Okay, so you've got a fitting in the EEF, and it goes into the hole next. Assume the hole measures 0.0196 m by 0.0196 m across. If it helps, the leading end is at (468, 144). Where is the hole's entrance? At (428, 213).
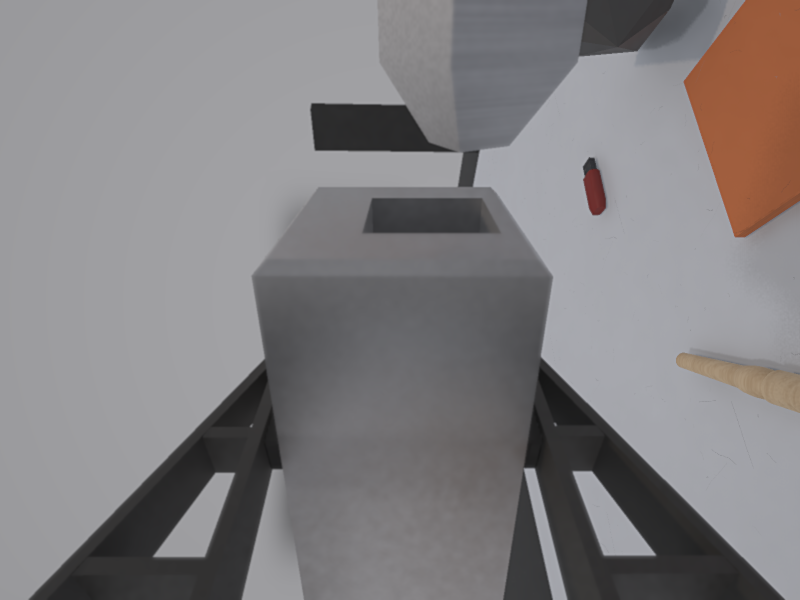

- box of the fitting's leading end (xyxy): [429, 136, 509, 152]
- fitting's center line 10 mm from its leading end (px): (472, 66)
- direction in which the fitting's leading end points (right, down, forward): [0.01, 0.87, 0.49]
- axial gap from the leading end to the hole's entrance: 11 mm
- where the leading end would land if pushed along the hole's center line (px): (463, 218)
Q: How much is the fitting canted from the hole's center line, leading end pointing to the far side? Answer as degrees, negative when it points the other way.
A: 2
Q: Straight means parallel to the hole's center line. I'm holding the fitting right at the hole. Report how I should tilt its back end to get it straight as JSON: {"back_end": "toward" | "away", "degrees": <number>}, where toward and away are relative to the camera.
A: {"back_end": "away", "degrees": 2}
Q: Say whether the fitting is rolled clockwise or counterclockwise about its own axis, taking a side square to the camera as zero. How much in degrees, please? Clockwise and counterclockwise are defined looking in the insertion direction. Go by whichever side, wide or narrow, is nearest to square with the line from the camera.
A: 35 degrees counterclockwise
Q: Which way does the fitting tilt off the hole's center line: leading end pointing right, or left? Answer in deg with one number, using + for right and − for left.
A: 0
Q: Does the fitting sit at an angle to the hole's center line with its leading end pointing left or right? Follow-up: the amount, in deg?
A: 0 degrees
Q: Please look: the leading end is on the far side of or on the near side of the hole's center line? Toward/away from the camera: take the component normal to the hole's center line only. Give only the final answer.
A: near side
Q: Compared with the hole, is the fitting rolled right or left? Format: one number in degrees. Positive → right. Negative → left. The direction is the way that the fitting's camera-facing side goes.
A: 28
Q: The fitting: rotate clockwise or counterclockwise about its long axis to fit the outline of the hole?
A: clockwise
